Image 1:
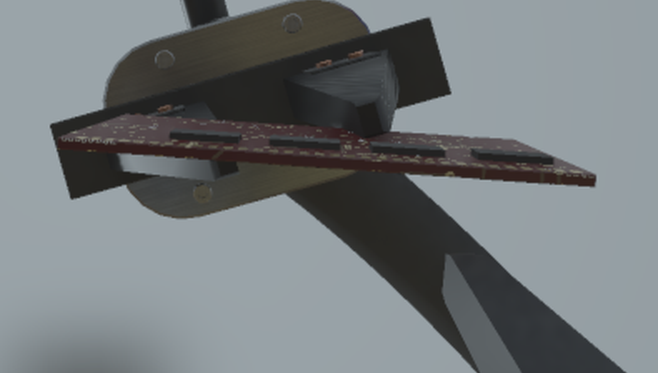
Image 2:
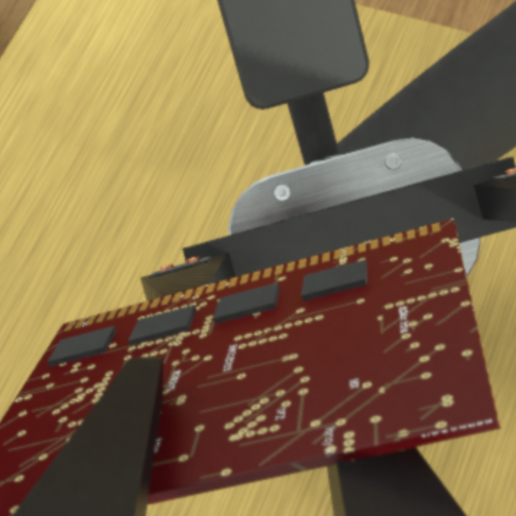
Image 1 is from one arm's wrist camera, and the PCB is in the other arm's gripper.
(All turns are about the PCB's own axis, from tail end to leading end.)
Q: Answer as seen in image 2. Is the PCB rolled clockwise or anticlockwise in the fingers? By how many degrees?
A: 19° anticlockwise
